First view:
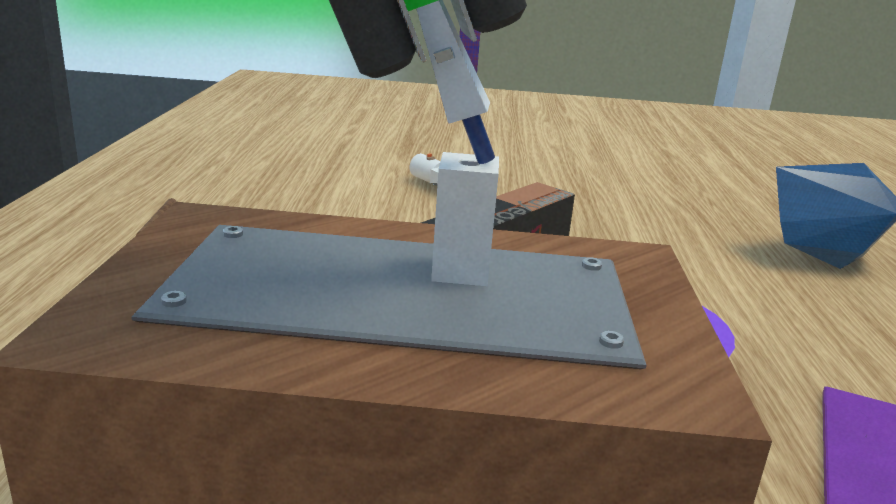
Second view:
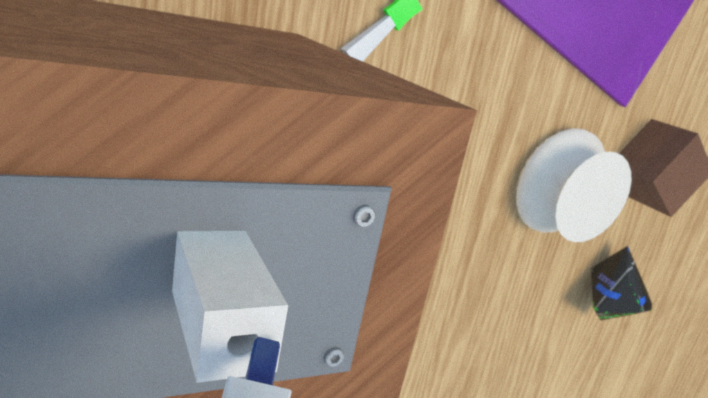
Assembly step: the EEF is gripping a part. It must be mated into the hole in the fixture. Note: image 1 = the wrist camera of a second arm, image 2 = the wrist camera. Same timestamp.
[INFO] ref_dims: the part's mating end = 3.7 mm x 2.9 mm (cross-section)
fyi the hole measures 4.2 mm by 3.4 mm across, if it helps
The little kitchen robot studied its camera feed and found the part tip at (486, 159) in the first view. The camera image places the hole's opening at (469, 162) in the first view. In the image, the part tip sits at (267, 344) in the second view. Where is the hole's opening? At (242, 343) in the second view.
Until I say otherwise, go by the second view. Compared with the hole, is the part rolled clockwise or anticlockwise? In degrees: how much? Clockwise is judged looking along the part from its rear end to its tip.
Clockwise, 5°
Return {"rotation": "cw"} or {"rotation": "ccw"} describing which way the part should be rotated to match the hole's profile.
{"rotation": "ccw"}
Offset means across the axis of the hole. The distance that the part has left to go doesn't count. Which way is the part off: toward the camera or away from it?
Away from the camera, 1.3 mm.
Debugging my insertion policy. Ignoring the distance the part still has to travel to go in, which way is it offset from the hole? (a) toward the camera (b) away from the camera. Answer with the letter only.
b
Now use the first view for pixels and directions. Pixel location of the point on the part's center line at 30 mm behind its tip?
(432, 11)
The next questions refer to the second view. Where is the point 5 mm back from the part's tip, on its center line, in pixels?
(261, 369)
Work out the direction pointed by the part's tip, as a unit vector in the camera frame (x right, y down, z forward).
[0.00, -0.43, 0.90]
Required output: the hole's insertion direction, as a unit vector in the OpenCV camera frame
[-0.41, -0.39, 0.82]
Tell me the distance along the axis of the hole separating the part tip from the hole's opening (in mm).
0.8 mm
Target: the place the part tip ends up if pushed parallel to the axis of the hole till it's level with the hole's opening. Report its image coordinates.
(265, 340)
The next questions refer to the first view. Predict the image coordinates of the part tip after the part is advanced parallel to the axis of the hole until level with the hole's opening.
(486, 163)
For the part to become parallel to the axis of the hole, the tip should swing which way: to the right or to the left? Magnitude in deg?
Left, 24°
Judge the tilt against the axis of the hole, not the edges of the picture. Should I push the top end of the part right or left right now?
Right
